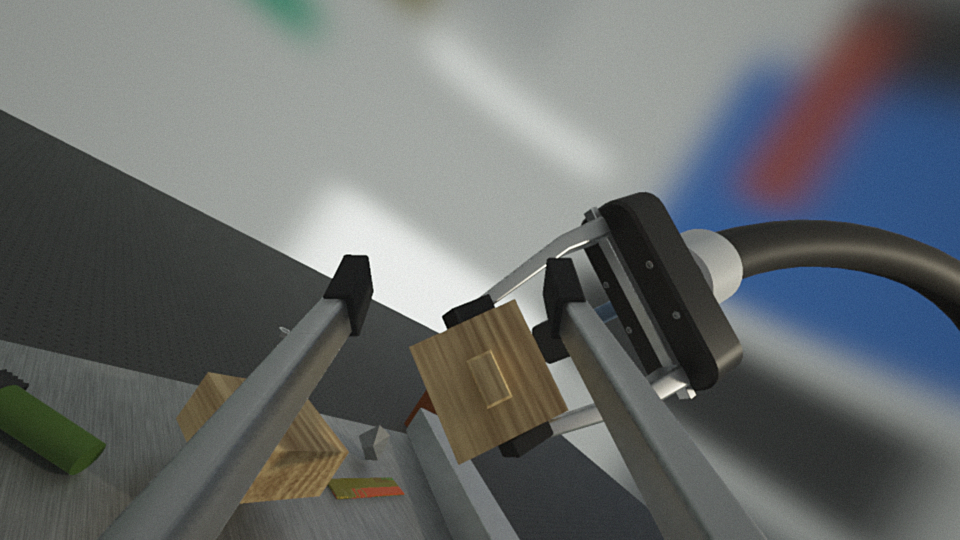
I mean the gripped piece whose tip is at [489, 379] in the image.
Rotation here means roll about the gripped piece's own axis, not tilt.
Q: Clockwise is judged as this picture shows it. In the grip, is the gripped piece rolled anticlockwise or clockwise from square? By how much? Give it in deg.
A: 0°

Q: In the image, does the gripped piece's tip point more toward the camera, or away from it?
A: Toward
